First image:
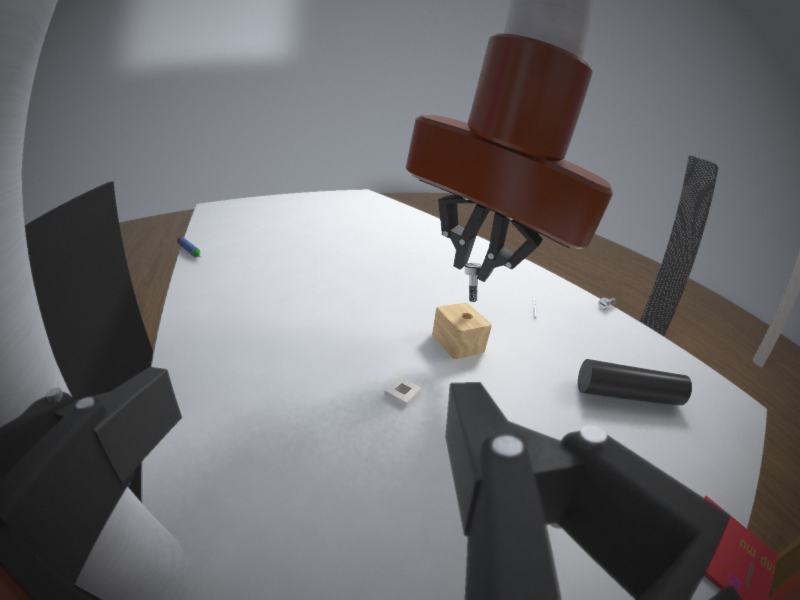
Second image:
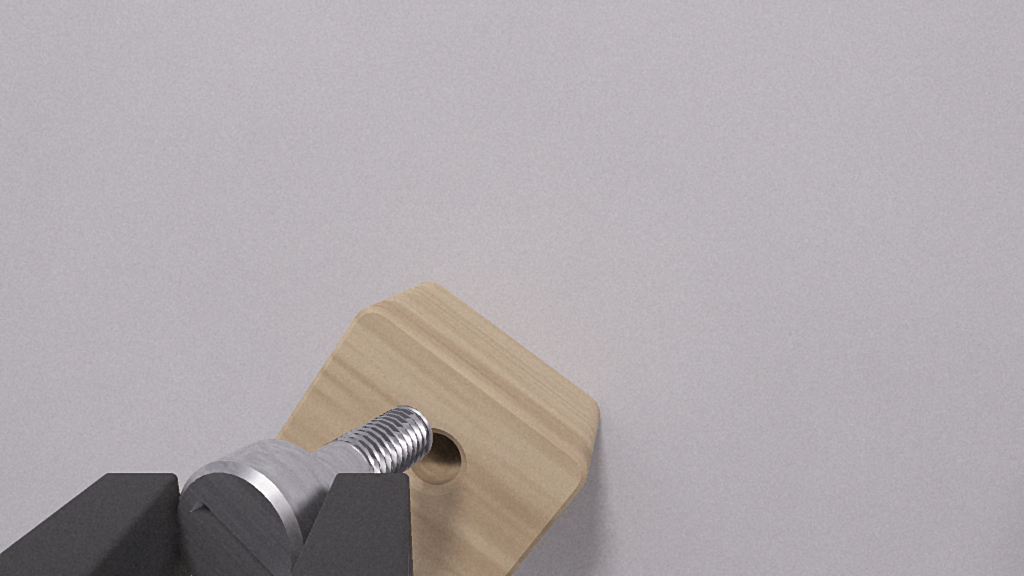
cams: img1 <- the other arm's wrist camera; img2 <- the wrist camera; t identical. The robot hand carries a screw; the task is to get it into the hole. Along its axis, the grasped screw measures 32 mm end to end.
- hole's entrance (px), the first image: (466, 315)
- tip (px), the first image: (473, 300)
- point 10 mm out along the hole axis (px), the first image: (469, 305)
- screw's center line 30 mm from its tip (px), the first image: (473, 267)
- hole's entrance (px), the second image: (432, 461)
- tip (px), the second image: (408, 433)
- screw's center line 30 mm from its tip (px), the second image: (248, 532)
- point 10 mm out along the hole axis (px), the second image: (410, 489)
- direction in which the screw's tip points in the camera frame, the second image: [0.37, -0.13, 0.92]
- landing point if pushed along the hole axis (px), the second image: (433, 406)
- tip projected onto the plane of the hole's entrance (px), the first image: (470, 312)
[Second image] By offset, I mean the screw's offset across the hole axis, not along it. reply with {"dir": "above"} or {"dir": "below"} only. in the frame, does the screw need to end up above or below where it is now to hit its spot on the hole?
{"dir": "below"}
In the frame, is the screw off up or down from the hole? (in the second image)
up
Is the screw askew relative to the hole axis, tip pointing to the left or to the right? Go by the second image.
right
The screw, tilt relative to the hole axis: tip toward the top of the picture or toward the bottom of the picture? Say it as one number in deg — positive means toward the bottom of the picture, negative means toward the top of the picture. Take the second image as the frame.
1
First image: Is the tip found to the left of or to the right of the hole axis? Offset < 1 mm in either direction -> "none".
right
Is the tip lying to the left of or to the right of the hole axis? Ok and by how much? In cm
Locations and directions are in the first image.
right, 0.3 cm
